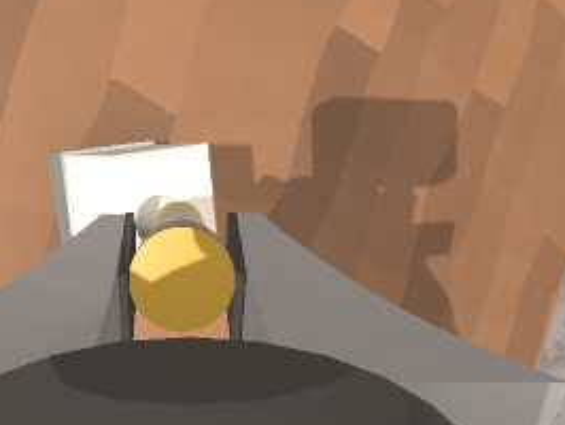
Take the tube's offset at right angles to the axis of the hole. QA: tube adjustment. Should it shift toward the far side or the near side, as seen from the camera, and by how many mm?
Far side, 2.4 mm
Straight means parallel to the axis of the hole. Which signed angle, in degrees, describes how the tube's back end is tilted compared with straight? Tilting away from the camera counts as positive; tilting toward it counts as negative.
-25°
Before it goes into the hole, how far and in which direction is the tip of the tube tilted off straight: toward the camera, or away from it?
25° away from the camera
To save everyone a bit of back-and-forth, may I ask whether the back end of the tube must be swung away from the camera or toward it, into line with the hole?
Away
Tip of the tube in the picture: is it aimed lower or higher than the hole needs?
higher
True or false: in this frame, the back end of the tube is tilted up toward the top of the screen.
False
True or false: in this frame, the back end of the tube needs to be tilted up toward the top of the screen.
True
